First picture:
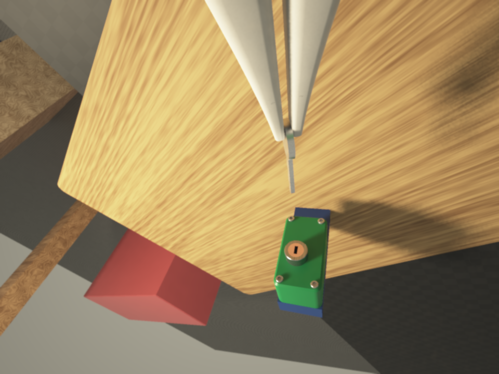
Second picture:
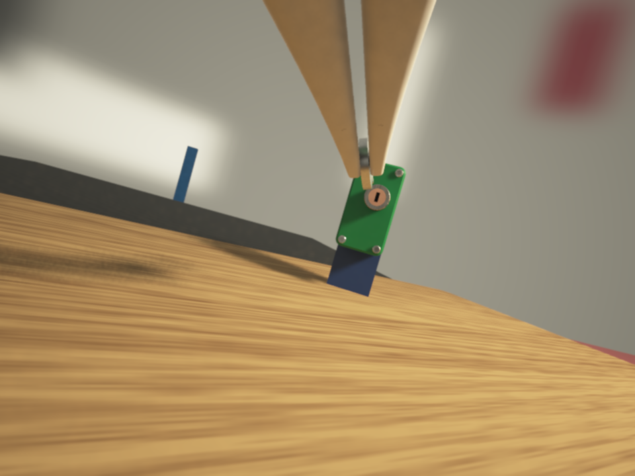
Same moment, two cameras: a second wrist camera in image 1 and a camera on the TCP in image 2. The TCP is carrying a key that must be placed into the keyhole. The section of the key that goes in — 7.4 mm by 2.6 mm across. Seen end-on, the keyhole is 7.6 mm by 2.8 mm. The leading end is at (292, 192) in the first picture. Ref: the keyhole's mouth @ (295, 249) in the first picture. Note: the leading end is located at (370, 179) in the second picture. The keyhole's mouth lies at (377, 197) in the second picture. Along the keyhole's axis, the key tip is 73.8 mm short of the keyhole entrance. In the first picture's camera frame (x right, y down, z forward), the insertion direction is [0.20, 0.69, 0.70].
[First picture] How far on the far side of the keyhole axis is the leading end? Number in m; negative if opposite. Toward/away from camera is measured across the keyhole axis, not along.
-0.0009
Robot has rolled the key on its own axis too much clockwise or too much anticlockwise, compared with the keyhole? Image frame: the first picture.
anticlockwise
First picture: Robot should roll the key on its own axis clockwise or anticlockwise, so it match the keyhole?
clockwise
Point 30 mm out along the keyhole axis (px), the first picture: (292, 229)
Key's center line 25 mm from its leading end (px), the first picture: (289, 163)
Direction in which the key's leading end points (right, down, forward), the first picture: [0.16, 0.70, 0.70]
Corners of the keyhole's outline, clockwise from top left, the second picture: (376, 191), (380, 192), (377, 202), (373, 201)
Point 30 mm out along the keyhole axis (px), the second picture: (377, 191)
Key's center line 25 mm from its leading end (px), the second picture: (368, 171)
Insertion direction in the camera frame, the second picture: [0.16, 0.01, 0.99]
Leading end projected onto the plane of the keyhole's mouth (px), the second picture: (372, 196)
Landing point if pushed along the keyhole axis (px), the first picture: (300, 250)
